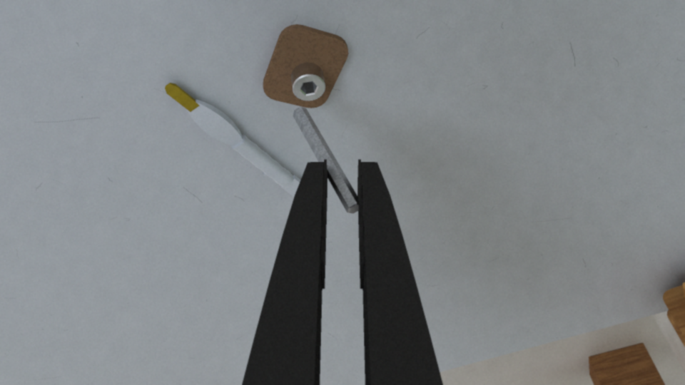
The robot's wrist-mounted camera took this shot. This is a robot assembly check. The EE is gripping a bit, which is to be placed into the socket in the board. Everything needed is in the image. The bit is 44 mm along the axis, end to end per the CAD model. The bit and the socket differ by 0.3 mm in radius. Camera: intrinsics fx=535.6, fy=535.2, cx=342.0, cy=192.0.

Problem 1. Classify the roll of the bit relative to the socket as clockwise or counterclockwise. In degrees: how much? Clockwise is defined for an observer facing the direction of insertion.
counterclockwise, 11°

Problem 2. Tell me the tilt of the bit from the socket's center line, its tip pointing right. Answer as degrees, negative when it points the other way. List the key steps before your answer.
Tip at (299, 111)
30 mm back along its center line: (335, 175)
If it were straight, that would be at (306, 174)
The difference has a component of 29.2 px right
At about 3.17 px/mm, that's 29.2 / 3.17 = 9.2 mm
Its rear end leans asin(9.2 / 30) = 18° that way, so its tip points left
Answer: -18

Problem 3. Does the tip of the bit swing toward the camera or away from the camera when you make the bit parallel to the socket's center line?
away

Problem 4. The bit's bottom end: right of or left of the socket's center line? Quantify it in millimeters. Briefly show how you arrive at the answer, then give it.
Tip at (299, 111), socket at (309, 88)
Gap along the axis ≈ 10.8 mm
Pushed straight in, it lands at (297, 92)
Its miss has a component of 12.3 px left
Scale that way ≈ 2.78 px/mm
Offset = 12.3 / 2.78 = 4.4 mm
Answer: left, 4.4 mm
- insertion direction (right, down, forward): [-0.13, -0.75, 0.65]
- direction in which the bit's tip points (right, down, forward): [-0.43, -0.75, 0.50]
